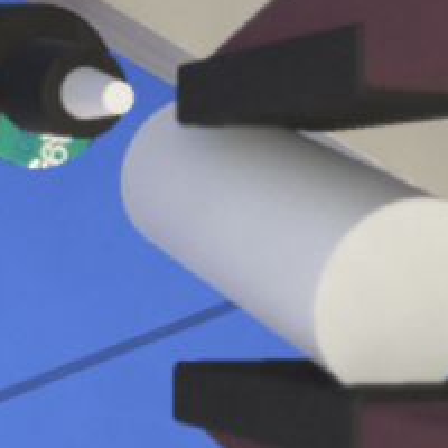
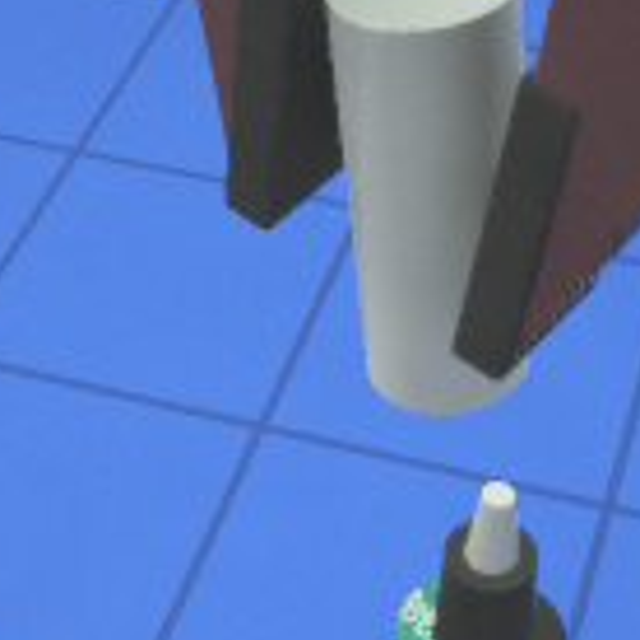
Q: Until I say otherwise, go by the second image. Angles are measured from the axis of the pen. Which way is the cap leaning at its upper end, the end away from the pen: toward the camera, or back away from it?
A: Back away from it
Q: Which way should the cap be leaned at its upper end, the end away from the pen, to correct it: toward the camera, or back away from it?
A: Toward the camera
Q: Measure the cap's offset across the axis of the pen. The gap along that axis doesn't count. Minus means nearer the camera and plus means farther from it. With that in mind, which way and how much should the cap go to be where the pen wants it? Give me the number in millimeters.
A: -1.6 mm
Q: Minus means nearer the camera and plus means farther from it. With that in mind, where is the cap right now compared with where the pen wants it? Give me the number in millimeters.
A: +1.6 mm
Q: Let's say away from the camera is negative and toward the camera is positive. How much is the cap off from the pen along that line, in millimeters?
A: -1.6 mm
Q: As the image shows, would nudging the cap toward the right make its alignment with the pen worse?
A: No
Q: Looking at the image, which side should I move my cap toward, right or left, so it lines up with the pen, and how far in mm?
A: Right, 5.8 mm
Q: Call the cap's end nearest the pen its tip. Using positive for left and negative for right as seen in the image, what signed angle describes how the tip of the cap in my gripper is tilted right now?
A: -7°
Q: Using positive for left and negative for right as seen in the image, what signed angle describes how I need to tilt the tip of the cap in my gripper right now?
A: 7°
